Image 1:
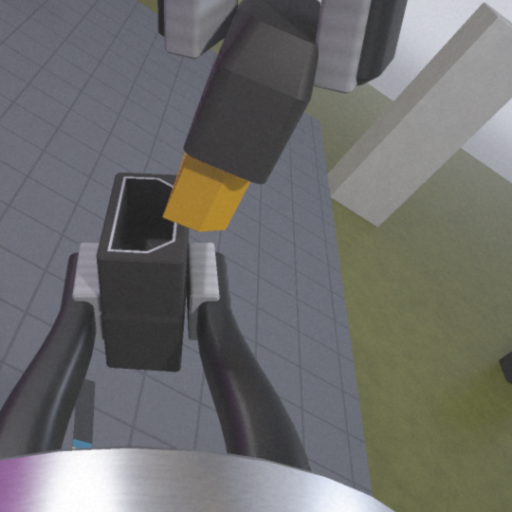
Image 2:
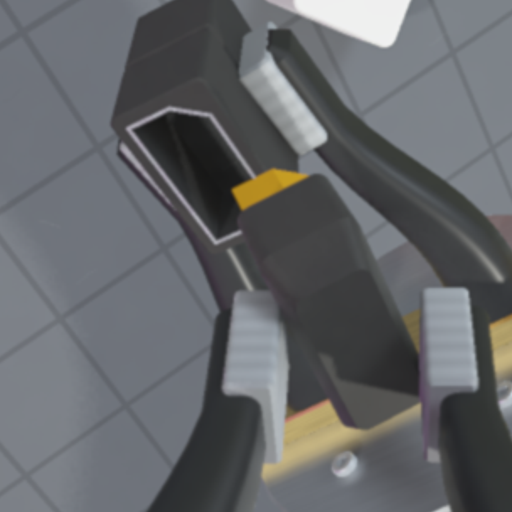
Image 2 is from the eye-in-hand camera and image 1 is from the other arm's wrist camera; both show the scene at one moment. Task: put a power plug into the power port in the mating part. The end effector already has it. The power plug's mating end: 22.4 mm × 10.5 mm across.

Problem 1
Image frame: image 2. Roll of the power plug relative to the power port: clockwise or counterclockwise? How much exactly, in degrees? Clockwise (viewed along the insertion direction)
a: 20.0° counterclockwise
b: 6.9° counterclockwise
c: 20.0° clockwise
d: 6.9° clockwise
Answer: d

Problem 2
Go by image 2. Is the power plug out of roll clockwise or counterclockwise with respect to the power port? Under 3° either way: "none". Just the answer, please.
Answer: clockwise

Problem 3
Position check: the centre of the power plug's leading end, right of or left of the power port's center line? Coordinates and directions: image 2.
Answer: right

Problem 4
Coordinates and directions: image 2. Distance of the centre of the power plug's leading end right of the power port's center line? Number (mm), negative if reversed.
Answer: 14.0

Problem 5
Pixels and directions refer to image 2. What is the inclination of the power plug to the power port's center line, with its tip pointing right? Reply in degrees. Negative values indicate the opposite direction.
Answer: -13.8

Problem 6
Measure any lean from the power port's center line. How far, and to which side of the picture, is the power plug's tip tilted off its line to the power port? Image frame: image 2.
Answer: 13.8° to the left

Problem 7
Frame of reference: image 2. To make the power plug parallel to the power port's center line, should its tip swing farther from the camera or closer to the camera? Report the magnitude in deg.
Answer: 13.1° closer

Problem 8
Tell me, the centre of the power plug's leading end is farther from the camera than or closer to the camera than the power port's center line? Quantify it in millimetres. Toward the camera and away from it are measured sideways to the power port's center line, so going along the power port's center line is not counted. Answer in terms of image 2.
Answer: 1.2 mm farther
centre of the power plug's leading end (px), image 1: (202, 194)
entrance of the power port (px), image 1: (147, 212)
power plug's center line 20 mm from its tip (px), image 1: (249, 93)
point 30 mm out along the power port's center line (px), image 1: (144, 69)
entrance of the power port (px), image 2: (206, 172)
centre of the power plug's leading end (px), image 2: (297, 235)
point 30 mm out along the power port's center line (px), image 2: (188, 302)
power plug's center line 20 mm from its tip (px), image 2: (333, 300)
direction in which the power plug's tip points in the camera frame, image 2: [-0.29, -0.51, 0.81]
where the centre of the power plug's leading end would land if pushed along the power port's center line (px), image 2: (298, 188)
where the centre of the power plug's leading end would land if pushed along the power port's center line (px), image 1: (199, 245)
